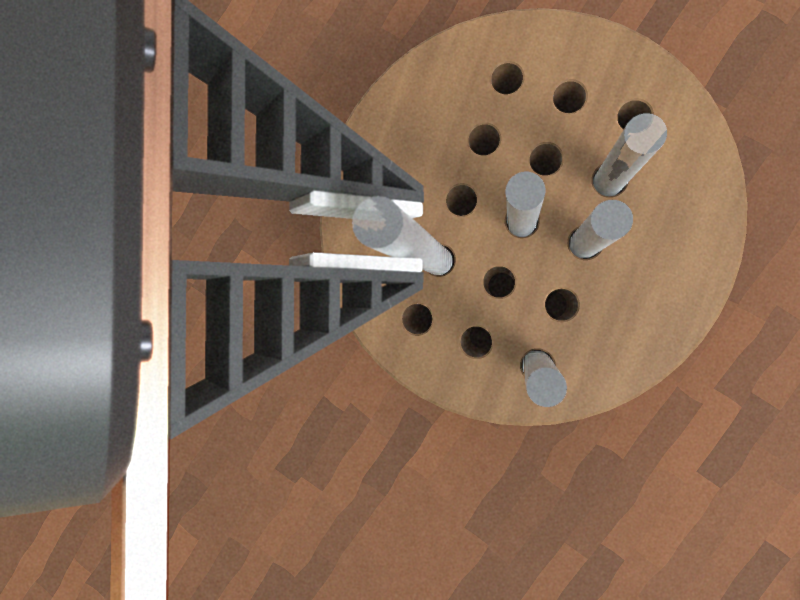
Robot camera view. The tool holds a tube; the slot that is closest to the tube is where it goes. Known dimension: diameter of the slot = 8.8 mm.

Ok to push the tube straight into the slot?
Yes. It's lined up and straight, so push it straight in.
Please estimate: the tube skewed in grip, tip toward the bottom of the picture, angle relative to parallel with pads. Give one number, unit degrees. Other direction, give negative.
0.1
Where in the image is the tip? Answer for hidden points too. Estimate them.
[438, 261]
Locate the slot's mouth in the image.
[439, 259]
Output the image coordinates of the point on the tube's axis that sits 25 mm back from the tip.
[426, 253]
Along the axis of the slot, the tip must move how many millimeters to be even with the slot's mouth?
Hard to tell from nearly end-on: roughly 0 to 5 mm. A side view would help.
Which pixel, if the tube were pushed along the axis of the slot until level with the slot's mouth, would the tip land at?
[438, 261]
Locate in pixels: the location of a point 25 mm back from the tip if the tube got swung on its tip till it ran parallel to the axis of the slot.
[425, 253]
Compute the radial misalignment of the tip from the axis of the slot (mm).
0.4
